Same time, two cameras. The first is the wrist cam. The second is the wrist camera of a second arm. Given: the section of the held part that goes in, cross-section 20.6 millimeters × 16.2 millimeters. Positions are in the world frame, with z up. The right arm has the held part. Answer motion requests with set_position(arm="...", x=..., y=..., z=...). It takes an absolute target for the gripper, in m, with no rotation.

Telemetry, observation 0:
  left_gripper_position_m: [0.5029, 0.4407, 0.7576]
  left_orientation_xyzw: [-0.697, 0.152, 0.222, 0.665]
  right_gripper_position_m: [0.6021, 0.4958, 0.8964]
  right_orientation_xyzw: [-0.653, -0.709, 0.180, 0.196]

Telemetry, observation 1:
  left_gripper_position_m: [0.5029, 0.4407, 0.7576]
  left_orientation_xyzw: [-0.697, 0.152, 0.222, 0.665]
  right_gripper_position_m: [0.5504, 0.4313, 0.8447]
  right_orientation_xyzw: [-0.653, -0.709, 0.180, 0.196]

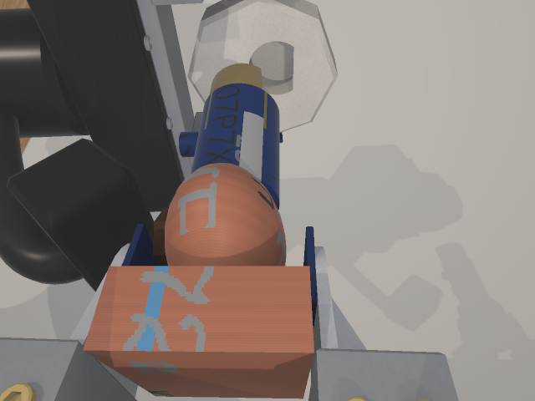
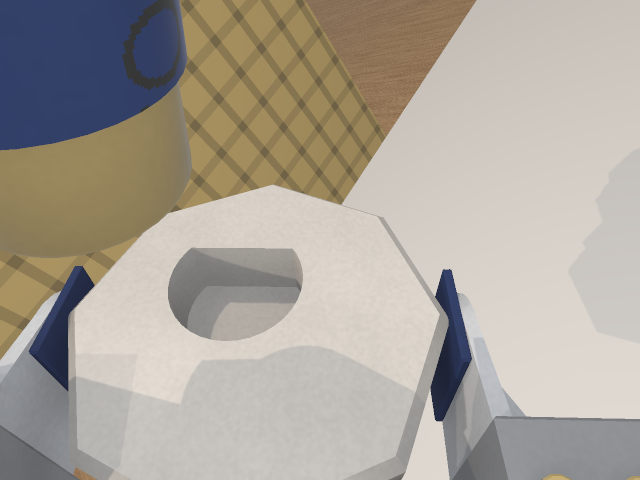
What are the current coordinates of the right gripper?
[0.5504, 0.4313, 0.8447]
